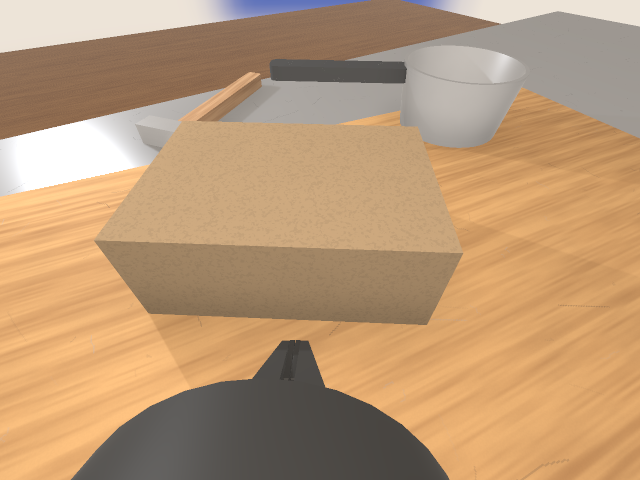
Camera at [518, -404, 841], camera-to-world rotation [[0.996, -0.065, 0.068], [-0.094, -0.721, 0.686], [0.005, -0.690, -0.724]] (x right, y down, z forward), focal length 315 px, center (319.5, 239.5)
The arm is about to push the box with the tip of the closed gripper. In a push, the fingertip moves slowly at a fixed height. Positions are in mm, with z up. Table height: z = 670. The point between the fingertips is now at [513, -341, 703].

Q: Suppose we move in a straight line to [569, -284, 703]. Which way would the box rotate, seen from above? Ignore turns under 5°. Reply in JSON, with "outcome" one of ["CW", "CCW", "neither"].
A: {"outcome": "CCW"}

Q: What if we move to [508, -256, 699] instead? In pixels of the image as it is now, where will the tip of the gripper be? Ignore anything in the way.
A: [283, 226]

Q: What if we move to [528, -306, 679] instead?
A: [319, 307]
